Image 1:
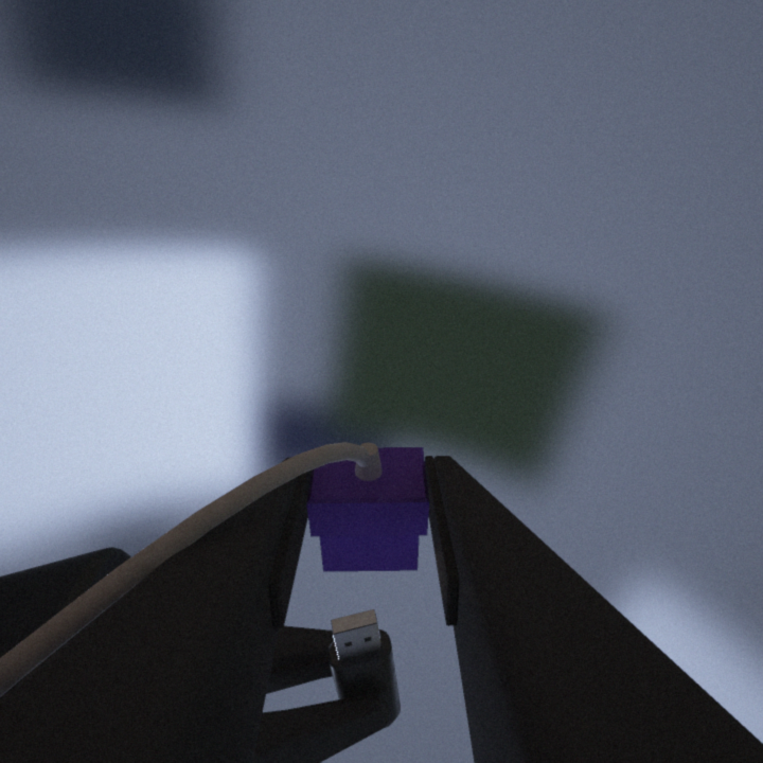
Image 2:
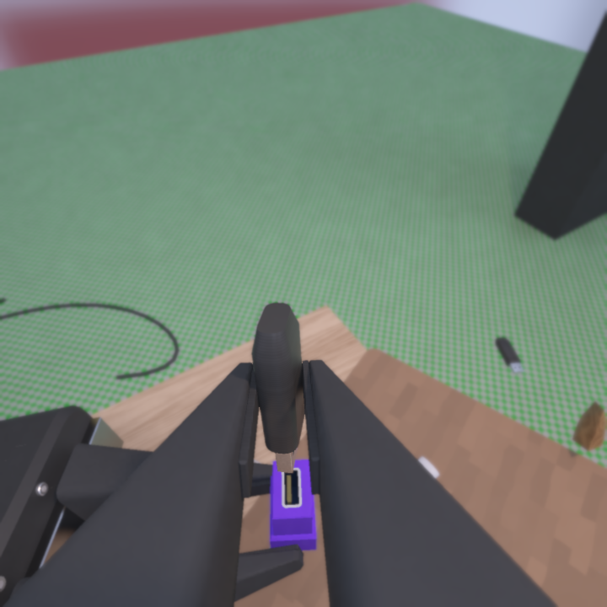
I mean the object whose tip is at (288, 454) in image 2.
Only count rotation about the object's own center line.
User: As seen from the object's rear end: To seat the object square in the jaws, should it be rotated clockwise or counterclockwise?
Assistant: counterclockwise
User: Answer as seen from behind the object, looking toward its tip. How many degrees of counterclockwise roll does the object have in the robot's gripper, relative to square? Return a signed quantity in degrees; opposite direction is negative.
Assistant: -12
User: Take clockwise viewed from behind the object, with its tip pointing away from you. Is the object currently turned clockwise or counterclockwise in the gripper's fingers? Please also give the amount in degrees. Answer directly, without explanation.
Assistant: clockwise, 12°
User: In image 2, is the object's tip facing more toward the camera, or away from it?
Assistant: away
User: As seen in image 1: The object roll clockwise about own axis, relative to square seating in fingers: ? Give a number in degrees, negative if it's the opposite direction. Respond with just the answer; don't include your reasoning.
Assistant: -12
